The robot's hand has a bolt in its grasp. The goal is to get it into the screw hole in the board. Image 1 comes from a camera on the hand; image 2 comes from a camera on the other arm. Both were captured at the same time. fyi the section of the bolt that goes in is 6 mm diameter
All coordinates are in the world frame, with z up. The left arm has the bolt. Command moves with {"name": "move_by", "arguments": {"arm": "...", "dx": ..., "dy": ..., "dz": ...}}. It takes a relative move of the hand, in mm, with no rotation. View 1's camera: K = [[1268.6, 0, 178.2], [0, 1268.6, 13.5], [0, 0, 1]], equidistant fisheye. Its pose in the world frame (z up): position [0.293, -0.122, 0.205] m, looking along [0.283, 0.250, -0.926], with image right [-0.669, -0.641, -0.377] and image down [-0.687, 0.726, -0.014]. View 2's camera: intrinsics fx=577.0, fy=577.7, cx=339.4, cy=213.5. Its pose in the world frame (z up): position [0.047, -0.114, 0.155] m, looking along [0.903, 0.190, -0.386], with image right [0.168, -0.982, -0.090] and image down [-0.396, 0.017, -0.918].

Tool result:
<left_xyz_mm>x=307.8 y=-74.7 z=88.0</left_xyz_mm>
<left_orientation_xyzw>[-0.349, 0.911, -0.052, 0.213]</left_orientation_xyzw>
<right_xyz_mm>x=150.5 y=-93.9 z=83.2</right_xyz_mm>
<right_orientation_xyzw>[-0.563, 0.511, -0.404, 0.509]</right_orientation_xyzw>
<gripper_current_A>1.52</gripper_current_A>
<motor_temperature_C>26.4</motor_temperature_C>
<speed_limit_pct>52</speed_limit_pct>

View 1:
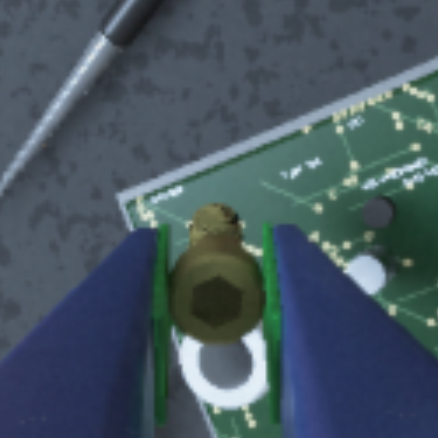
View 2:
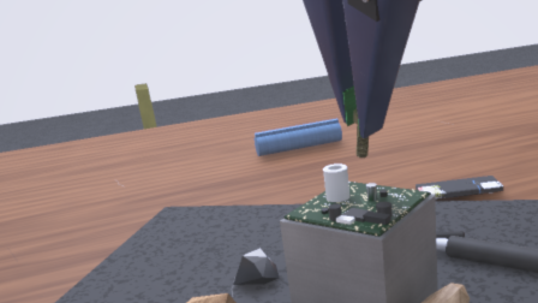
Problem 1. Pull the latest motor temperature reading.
26.4 C

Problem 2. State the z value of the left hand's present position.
88.0 mm

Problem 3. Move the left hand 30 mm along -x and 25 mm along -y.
{"name": "move_by", "arguments": {"arm": "left", "dx": -30.0, "dy": -25.0, "dz": 0.0}}
